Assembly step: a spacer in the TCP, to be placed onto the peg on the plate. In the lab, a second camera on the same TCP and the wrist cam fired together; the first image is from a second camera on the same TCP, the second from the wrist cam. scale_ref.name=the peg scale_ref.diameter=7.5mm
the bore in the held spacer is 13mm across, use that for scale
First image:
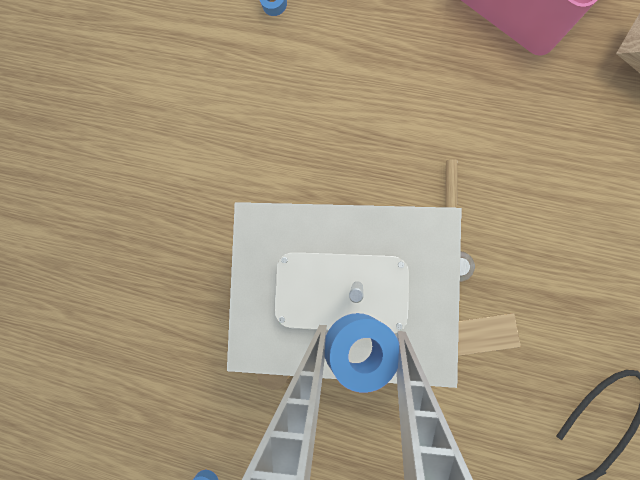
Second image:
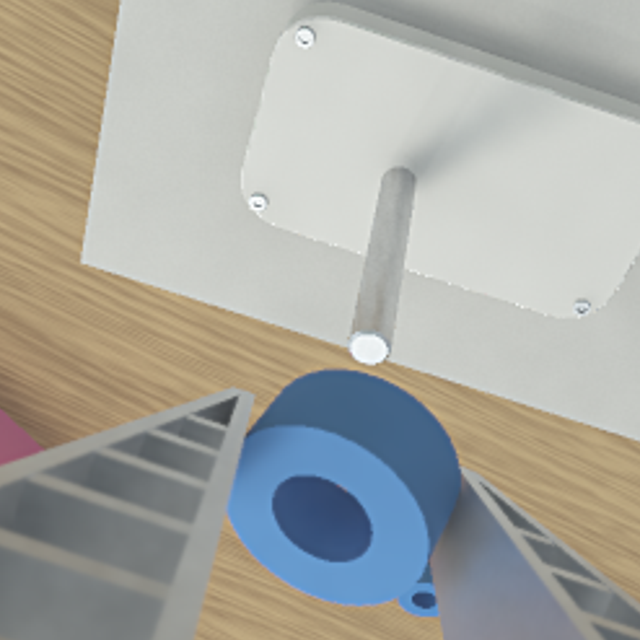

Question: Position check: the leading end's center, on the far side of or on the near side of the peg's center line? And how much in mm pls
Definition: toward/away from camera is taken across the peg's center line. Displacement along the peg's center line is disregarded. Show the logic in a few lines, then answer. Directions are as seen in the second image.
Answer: Leading end at (361, 457), peg at (369, 349)
Gap along the axis ≈ 41.9 mm
Pushed straight on, it lands at (391, 274)
Its miss has a component of 77.8 px to the near side
Scale that way ≈ 4.87 px/mm
Offset = 77.8 / 4.87 = 16.0 mm
Answer: 16.0 mm to the near side
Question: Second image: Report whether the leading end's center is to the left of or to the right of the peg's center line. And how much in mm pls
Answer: 1.6 mm right
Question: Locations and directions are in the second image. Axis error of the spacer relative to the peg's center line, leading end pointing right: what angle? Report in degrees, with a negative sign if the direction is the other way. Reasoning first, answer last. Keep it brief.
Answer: Leading end at (361, 457)
10 mm back along its center line: (330, 505)
If it were straight, that would be at (351, 515)
The difference has a component of 22.4 px left
At about 8.3 px/mm, that's 22.4 / 8.3 = 2.7 mm
Its rear end leans asin(2.7 / 10) = 16° that way, so its leading end points right
Answer: 16
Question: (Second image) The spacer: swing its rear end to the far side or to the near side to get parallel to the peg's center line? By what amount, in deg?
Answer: 4° to the far side
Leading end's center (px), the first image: (356, 346)
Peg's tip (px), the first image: (356, 295)
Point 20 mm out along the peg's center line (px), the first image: (355, 300)
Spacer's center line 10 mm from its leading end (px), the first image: (363, 353)
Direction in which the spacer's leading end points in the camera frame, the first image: [-0.17, 0.01, 0.98]
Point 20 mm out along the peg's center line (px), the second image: (354, 429)
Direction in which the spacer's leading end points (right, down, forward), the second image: [0.40, -0.51, 0.76]
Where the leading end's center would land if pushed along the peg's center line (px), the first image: (357, 327)
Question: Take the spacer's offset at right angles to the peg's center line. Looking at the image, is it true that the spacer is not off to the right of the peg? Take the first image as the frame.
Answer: No
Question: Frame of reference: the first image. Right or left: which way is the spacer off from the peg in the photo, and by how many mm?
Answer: Right, 0.7 mm
